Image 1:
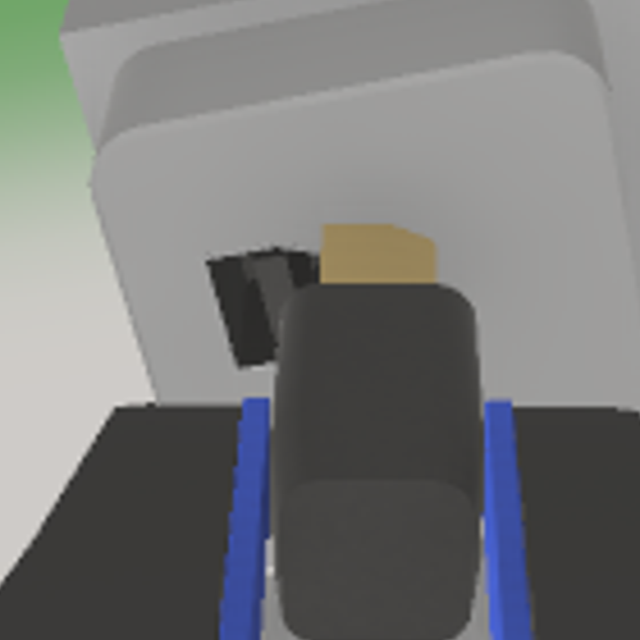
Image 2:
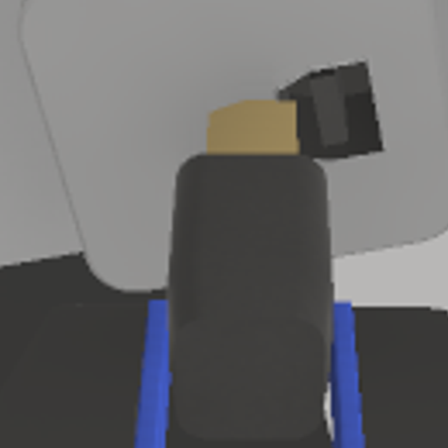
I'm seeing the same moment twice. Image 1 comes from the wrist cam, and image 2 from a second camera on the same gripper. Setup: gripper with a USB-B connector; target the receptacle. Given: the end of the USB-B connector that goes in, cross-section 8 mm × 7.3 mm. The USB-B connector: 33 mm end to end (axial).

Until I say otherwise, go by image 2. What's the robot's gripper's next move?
Swing the USB-B connector's back end 2° toward the camera, pivoting on its tip. Turn it 12° counterclockwise, as seen from its back end. Shift the USB-B connector 6.7 mm right and 2.0 mm toward the camera. Then push it straight in.
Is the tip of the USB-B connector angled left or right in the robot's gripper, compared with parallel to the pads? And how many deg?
0°
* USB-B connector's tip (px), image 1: (378, 277)
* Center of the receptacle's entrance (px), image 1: (279, 304)
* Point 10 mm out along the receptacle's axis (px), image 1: (273, 385)
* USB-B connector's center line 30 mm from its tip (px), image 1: (376, 530)
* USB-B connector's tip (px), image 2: (251, 140)
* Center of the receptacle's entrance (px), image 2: (329, 115)
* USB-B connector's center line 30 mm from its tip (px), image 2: (250, 352)
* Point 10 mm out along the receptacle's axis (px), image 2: (333, 171)
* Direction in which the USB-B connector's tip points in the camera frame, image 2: [-0.02, -0.58, 0.82]
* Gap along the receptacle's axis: 0.3 mm
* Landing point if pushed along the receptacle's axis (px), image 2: (251, 139)
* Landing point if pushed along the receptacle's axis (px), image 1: (378, 274)
